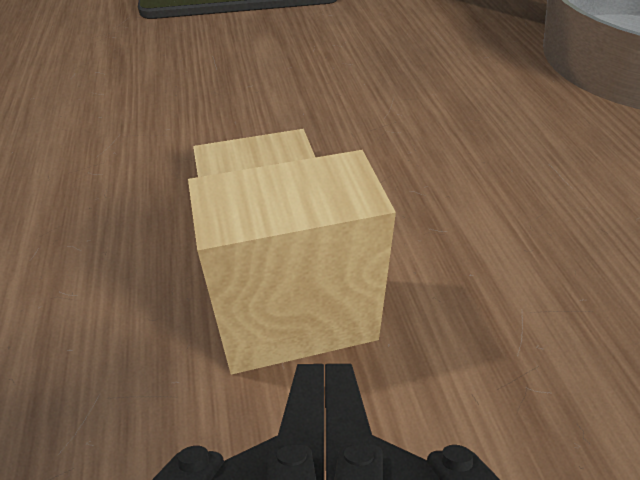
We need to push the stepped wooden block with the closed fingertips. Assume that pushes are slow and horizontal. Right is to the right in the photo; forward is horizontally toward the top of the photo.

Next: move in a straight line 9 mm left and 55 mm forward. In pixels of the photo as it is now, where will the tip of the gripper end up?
(294, 220)

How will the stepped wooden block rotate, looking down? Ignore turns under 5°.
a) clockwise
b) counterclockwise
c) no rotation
c

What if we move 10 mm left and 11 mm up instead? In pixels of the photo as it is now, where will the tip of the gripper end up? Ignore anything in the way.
(279, 363)

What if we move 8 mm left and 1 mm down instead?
(292, 390)
